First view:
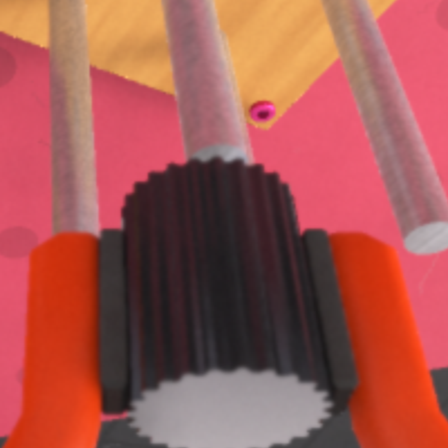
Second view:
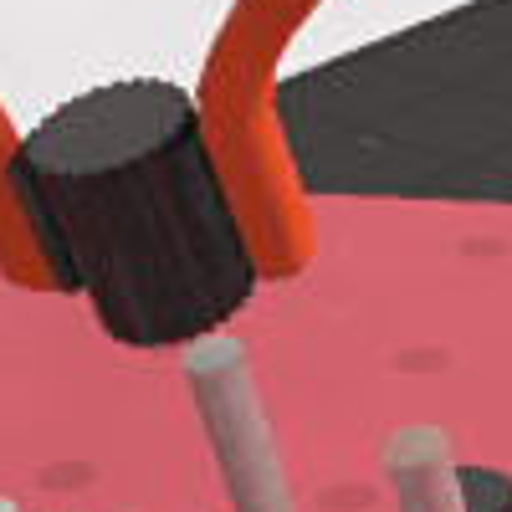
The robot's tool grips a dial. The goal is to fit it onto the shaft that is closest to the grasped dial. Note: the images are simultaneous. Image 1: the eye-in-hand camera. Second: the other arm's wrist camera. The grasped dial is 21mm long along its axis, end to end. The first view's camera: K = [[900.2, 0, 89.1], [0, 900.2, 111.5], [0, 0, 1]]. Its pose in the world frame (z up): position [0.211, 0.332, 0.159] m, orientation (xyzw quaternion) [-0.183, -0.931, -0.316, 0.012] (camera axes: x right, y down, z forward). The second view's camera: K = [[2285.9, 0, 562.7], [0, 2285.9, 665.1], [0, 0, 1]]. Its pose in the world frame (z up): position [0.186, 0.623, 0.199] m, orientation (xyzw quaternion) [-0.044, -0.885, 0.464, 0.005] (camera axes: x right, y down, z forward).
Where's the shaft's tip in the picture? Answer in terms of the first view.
[217, 164]
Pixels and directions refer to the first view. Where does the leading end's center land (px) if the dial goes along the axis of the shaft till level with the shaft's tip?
[198, 159]
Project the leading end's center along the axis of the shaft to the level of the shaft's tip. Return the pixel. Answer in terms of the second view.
[196, 348]
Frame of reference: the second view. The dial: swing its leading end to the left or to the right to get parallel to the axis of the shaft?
Left
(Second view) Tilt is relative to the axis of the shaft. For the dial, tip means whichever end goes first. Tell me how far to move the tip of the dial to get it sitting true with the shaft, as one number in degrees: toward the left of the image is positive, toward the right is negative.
3°
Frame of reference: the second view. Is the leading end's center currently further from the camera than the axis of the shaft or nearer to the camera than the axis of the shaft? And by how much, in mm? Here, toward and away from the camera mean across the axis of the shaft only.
Further, 2 mm
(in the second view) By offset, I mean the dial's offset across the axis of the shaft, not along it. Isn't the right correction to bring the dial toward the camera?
Yes
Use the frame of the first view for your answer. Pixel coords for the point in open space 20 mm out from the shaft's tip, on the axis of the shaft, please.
[247, 330]
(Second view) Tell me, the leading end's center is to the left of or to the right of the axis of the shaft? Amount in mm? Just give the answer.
Left, 1 mm
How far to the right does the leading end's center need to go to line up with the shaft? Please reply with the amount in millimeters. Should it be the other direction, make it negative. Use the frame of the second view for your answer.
+1
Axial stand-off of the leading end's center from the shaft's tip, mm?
7 mm
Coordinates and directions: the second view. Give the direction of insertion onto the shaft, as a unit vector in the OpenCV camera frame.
[0.17, 0.72, 0.68]
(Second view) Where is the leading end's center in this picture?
[178, 297]
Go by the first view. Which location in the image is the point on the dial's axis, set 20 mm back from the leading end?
[226, 398]
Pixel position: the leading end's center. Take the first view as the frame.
[206, 209]
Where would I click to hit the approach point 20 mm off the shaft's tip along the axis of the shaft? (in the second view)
[157, 196]
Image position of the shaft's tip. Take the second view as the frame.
[211, 354]
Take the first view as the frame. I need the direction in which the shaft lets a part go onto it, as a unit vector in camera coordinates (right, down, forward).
[-0.04, -0.72, 0.69]
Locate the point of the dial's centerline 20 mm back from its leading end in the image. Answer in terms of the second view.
[112, 137]
